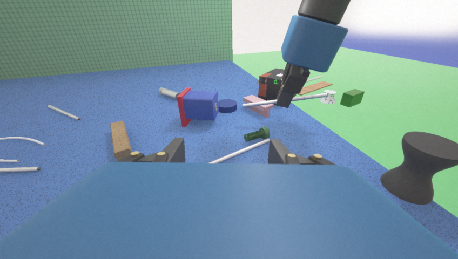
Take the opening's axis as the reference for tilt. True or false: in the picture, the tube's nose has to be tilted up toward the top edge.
True
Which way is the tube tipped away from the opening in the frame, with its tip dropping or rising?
dropping
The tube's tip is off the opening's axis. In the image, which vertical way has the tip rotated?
Down
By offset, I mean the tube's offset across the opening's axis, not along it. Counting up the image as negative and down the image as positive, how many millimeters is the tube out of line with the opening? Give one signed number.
-5 mm
